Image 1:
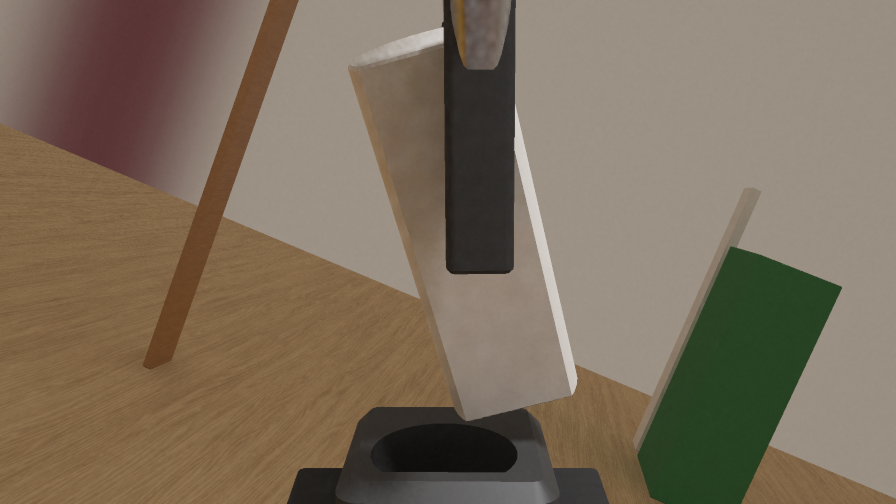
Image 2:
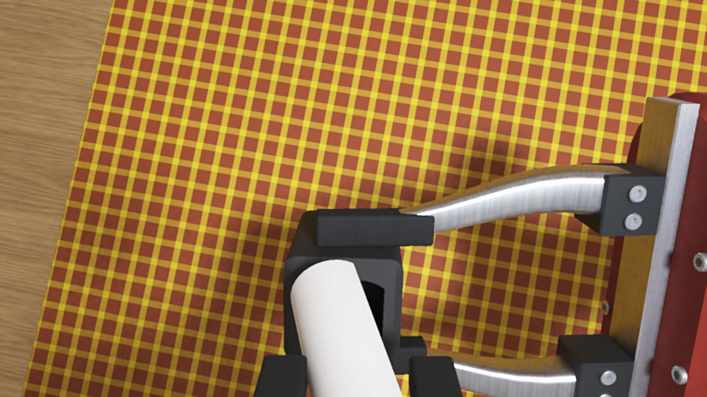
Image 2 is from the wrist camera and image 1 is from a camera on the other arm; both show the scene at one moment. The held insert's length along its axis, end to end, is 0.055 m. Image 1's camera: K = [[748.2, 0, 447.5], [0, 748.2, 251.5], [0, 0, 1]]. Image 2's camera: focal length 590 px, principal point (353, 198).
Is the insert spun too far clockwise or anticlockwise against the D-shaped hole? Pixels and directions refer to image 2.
anticlockwise
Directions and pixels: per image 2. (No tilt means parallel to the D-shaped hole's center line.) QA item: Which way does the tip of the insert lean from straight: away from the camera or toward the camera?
The tip leans 14.4° toward the camera.
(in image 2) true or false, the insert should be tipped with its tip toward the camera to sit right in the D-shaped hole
false
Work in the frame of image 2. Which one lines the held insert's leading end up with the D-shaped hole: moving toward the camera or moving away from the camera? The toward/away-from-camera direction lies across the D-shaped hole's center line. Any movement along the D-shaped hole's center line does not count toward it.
away
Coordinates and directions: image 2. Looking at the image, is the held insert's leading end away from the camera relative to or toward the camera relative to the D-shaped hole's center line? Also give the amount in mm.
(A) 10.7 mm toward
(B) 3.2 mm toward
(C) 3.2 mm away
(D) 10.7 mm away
A
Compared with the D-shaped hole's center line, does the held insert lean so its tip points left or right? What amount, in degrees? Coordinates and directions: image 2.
15.4° left
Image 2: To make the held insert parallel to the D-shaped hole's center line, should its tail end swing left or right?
left
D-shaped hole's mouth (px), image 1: (444, 451)
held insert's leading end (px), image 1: (514, 389)
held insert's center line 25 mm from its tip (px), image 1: (477, 250)
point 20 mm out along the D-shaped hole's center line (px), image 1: (444, 323)
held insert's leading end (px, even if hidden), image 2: (329, 290)
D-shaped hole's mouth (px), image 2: (358, 317)
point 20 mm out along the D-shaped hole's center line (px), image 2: (357, 357)
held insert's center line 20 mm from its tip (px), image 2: (346, 348)
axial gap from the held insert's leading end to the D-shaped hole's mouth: 7.3 mm
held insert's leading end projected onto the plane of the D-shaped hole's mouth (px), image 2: (331, 279)
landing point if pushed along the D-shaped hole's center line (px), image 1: (514, 432)
